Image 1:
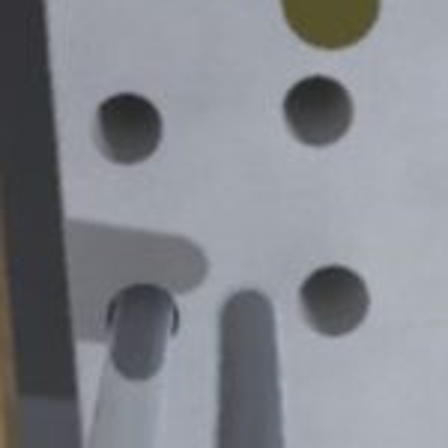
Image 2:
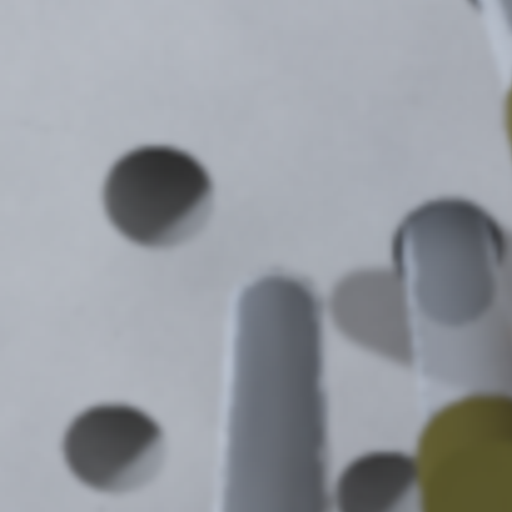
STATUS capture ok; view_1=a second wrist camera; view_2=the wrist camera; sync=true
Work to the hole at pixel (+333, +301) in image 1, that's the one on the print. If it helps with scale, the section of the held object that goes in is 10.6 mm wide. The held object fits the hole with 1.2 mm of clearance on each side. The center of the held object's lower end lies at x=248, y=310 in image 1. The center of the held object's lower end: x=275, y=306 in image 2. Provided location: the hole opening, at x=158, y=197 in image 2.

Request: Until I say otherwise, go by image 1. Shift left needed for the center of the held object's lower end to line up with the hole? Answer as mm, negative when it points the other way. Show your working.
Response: Tip at x=248, y=310, hole at x=333, y=301
Gap along the axis ≈ 10.5 mm
Pushed straight in, it lands at x=247, y=276
Its miss has a component of 83.2 px left
Scale that way ≈ 5.6 px/mm
Offset = 83.2 / 5.6 = 14.9 mm
=> -14.9
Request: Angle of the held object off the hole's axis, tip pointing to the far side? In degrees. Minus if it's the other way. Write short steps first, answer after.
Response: If it were straight, the held object would be seen about 30° from end-on
It's seen about 30° from end-on
Its back end leans 30 - 30 = 0°
=> 0
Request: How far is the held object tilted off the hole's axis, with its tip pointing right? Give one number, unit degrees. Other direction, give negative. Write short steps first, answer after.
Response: Tip at x=248, y=310
30 mm back along its center line: x=250, y=433
If it were straight, that would be at x=252, y=433
The difference has a component of 2.2 px left
At about 7.2 px/mm, that's 2.2 / 7.2 = 0.3 mm
Its back end leans asin(0.3 / 30) = 1° that way, so its tip points right
=> 1
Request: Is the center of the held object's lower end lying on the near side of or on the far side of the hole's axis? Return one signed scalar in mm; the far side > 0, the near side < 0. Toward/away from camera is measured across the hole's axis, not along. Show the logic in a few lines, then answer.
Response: Image 1: tip at x=248, y=310, hole at x=333, y=301
Image 2: tip at x=275, y=306, hole at x=158, y=197
Let g be the gap along the axis, d the offset away from image 1's camera, and s the offset to the right in image 1
s ≈ -14.9 mm
In image 1 it looks -1.0 mm out along the axis: 0.5 g + 0.87 d + 0.06 s = -1.0
In image 2 it looks 9.3 mm out along the axis: 0.4 g - 0.91 d + 0.04 s = 9.3
Solving: g = 10.6 mm, d = -6.2 mm
=> -6.2
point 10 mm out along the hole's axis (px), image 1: x=339, y=334
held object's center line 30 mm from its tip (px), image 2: x=274, y=449
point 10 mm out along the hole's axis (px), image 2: x=151, y=233
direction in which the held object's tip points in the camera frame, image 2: [0.01, -0.42, 0.91]
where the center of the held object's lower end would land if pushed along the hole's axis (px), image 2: x=277, y=265
